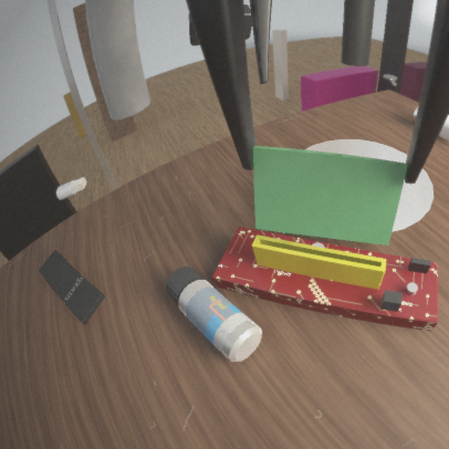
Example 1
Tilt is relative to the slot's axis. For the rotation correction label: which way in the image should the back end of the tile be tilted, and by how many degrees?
Left, 4°

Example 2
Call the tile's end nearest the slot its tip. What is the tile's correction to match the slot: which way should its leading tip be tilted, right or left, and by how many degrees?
Right, 4 degrees

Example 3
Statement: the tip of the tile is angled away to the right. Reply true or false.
false

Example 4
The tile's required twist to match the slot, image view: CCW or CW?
CW

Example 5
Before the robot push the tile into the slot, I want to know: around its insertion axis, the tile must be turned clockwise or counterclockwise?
Clockwise

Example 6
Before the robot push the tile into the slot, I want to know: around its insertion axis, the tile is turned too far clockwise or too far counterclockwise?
Too far counterclockwise

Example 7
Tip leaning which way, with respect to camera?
Toward the camera.

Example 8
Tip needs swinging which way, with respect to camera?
Away from the camera.

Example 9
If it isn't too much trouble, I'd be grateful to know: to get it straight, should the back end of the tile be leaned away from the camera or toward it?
Toward

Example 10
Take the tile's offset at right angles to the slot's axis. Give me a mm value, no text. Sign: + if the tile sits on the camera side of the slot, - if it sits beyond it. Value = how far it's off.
-1.2

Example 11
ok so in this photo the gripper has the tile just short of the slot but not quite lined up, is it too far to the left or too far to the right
too far to the right
